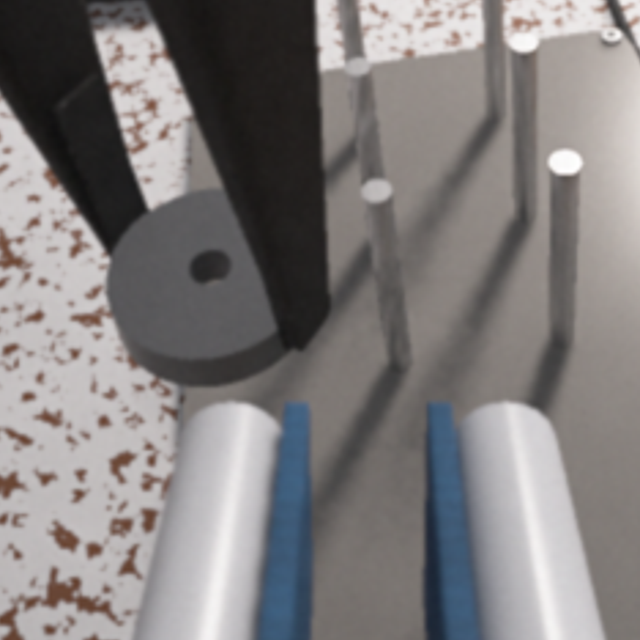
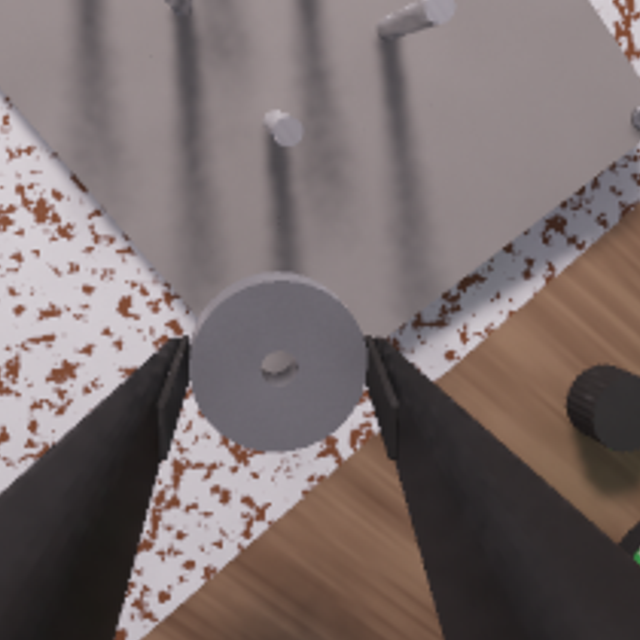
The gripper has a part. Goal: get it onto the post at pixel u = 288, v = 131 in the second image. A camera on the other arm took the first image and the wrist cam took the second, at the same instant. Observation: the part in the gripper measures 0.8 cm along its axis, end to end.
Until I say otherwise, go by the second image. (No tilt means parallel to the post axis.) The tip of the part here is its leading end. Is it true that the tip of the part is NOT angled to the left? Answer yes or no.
no
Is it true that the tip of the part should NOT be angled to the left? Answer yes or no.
yes
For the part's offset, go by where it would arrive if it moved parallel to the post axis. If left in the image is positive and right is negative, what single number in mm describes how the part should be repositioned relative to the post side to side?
-3.4 mm
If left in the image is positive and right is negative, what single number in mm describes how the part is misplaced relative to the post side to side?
+3.4 mm
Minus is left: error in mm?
-3.4 mm
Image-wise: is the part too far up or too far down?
Too far down
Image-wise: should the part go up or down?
Up
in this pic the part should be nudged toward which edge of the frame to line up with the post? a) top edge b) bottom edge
a
